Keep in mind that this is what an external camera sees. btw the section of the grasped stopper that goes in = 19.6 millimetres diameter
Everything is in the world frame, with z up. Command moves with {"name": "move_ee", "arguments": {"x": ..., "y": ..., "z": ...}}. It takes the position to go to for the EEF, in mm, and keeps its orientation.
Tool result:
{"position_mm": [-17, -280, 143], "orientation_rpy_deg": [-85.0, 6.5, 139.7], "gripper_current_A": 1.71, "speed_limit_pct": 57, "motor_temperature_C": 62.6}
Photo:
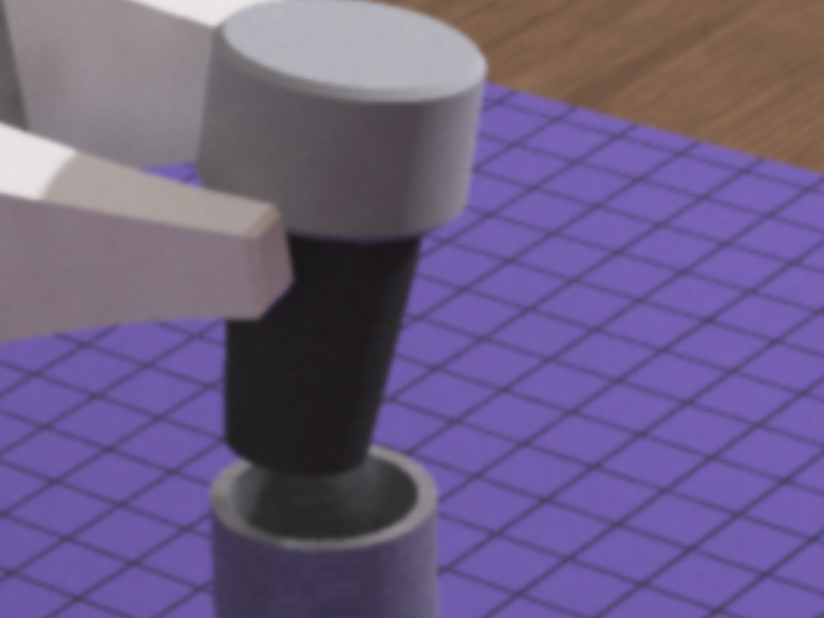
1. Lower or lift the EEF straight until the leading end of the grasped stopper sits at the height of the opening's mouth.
{"name": "move_ee", "arguments": {"x": -17, "y": -280, "z": 135}}
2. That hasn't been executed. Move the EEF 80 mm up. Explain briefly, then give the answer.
Now at [-17, -280, 143]
Move by [0, 0, 80]
x: -17 + 0 = -17
y: -280 + 0 = -280
z: 143 + 80 = 223
Final answer: {"name": "move_ee", "arguments": {"x": -17, "y": -280, "z": 223}}
